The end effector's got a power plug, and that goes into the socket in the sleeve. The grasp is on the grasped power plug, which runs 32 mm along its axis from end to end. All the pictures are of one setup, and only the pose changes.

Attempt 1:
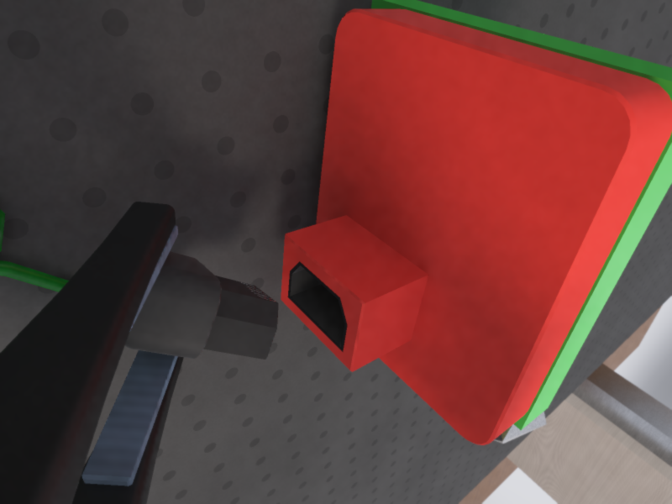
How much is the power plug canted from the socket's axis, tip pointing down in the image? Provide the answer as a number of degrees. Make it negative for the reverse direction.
31
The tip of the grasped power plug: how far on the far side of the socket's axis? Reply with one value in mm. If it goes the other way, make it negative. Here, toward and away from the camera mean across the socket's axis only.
1.2
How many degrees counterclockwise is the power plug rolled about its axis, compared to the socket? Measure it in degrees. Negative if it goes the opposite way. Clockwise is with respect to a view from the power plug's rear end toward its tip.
20
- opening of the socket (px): (316, 301)
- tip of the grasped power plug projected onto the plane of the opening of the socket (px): (311, 296)
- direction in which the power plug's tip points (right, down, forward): [0.81, 0.26, 0.52]

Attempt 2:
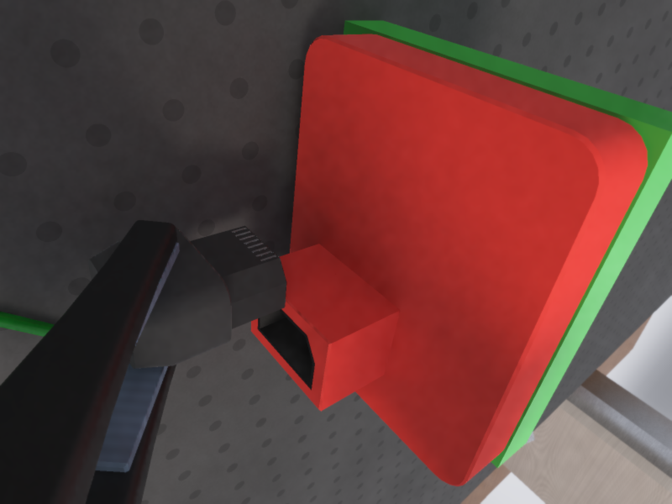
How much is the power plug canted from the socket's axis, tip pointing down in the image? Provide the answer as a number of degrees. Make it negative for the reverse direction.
0
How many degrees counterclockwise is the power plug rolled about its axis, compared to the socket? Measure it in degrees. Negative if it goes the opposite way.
0
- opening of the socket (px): (284, 336)
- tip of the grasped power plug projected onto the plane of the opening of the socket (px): (262, 261)
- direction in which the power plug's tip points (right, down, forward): [0.78, -0.28, 0.56]

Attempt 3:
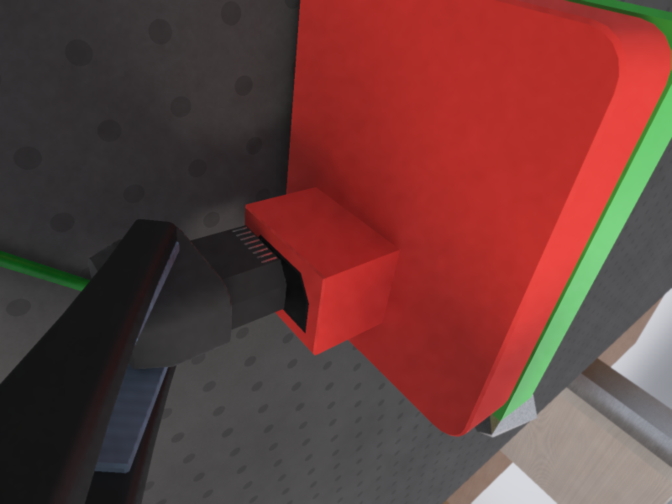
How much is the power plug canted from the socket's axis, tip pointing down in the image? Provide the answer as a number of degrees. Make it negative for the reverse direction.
0
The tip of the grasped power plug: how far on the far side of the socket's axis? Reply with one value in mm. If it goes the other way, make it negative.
4.4
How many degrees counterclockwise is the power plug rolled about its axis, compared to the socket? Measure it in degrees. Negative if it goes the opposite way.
-2
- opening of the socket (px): (278, 278)
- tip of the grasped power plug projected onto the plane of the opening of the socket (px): (262, 261)
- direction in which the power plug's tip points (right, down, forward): [0.78, -0.28, 0.56]

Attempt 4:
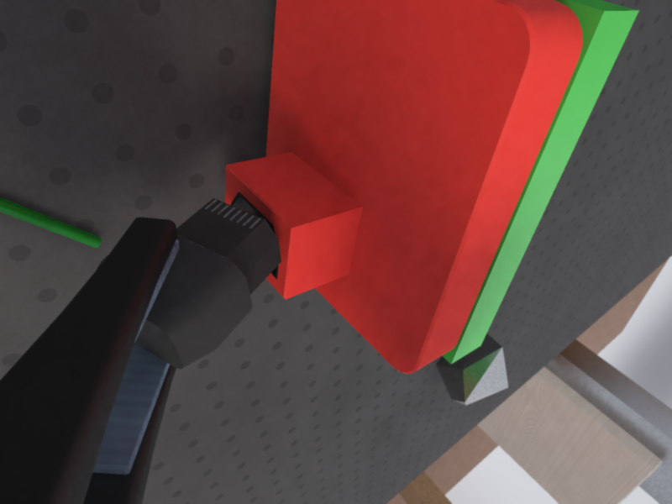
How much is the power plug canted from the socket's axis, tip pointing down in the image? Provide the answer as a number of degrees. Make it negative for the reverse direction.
-23
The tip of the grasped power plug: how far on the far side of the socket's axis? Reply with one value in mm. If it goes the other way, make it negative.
-5.2
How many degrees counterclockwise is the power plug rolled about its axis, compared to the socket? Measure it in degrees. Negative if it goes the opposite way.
1
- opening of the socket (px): (253, 231)
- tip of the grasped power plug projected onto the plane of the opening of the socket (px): (261, 221)
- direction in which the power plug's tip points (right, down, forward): [0.51, -0.61, 0.60]

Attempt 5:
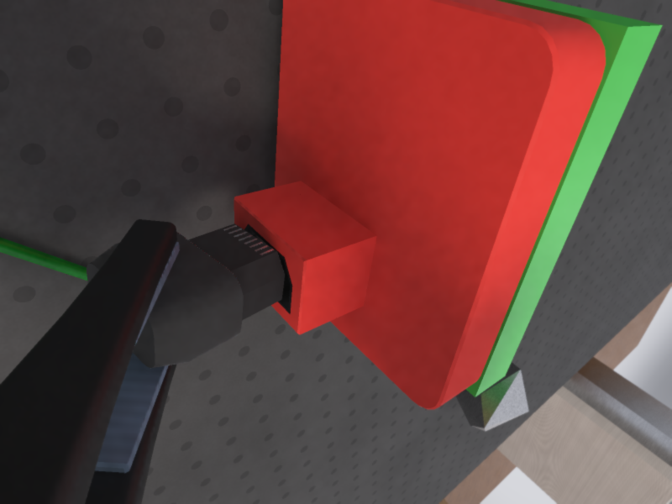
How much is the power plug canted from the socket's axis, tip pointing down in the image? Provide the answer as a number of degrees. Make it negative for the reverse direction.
-4
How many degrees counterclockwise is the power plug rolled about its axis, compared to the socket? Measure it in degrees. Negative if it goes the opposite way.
0
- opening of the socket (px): (264, 264)
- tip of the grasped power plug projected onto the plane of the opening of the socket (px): (261, 255)
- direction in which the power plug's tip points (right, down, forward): [0.65, -0.32, 0.69]

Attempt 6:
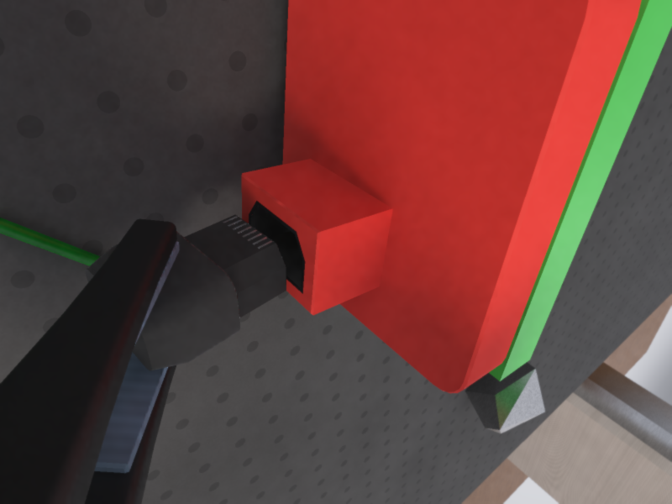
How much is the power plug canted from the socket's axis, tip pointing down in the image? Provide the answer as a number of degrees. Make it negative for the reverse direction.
-8
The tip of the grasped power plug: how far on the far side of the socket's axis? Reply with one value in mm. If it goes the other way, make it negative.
3.9
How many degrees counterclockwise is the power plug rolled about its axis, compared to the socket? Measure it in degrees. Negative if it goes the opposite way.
-2
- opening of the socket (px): (274, 242)
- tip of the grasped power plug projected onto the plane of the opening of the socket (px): (267, 245)
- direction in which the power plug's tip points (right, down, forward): [0.71, -0.41, 0.58]

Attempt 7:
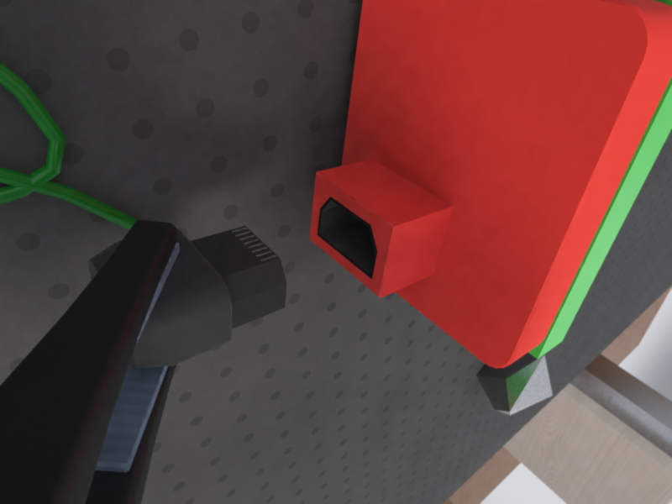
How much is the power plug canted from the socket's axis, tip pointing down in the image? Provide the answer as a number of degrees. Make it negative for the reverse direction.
0
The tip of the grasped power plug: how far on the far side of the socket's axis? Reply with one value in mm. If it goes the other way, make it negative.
0.0
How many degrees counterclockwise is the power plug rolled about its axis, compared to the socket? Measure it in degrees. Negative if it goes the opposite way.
0
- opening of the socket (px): (346, 233)
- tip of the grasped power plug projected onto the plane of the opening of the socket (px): (346, 233)
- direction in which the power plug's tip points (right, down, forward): [0.78, -0.28, 0.56]

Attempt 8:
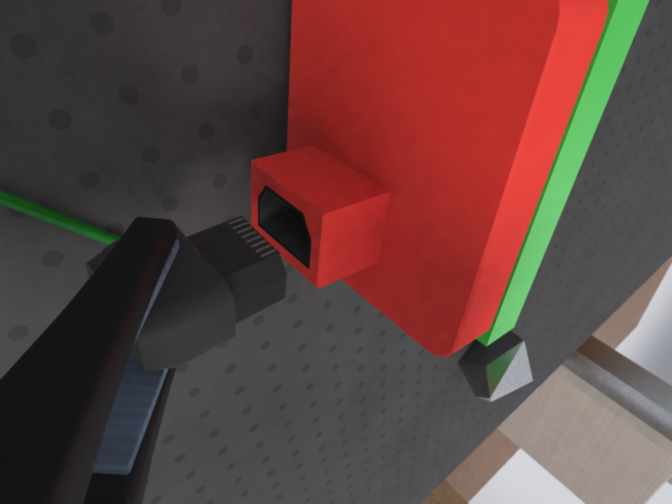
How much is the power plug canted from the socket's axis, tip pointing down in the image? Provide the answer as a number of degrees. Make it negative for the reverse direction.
-4
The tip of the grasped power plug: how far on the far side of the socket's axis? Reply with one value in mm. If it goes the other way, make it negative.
-4.7
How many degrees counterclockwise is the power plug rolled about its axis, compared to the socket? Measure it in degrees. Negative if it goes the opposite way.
-7
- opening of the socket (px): (282, 223)
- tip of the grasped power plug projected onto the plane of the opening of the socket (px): (299, 238)
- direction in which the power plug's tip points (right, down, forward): [0.75, -0.37, 0.55]
